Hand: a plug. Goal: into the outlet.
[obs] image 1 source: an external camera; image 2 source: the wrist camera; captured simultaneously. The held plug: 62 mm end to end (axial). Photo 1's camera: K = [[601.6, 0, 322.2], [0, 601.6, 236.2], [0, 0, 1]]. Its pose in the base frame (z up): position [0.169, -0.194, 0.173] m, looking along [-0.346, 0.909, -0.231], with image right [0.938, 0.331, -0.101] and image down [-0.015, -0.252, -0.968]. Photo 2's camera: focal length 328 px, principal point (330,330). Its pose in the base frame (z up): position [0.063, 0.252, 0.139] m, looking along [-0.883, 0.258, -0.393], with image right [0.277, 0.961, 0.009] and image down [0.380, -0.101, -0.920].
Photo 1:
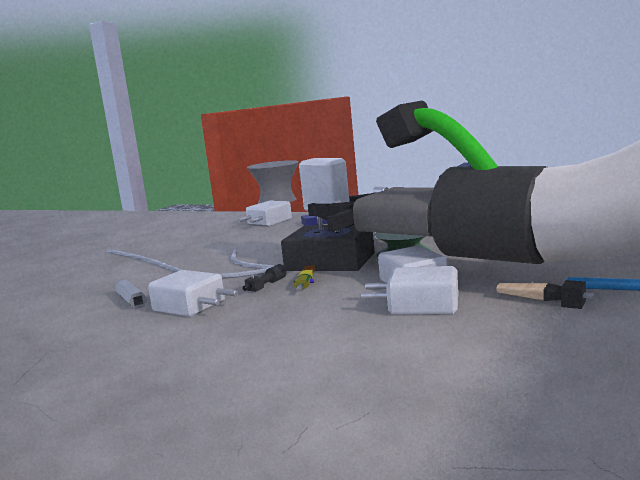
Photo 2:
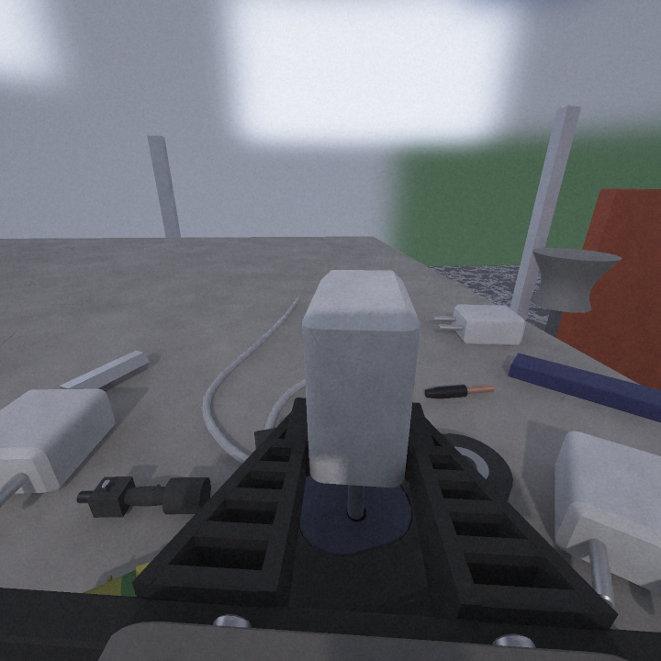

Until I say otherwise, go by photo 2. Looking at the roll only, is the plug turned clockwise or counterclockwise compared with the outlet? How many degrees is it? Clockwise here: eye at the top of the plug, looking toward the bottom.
Clockwise, 21°

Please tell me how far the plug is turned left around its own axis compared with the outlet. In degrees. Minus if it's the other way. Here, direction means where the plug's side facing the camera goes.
21

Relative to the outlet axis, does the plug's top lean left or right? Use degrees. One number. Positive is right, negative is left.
-1

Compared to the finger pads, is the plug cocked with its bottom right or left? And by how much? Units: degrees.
Right, 2°
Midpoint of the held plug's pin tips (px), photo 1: (329,231)
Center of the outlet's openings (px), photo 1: (327,232)
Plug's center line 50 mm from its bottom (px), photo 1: (323,173)
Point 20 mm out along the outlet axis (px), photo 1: (324,209)
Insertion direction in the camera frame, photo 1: [0.10, 0.97, 0.23]
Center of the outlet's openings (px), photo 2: (345,485)
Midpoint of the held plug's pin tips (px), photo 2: (356,484)
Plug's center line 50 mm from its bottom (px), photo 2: (360,333)
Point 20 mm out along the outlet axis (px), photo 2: (347,432)
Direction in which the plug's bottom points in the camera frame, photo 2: [0.01, 0.92, 0.40]
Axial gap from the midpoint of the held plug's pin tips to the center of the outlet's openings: 0.3 mm
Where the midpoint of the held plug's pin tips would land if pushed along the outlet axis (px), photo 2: (356,485)
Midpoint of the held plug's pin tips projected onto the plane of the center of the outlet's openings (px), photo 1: (329,231)

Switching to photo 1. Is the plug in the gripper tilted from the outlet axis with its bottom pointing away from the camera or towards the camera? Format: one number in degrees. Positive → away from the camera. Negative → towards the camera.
1

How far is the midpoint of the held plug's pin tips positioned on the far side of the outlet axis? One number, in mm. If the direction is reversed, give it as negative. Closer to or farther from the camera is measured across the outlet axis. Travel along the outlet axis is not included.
2.5

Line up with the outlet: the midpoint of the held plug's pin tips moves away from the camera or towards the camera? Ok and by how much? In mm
Towards, 2.5 mm
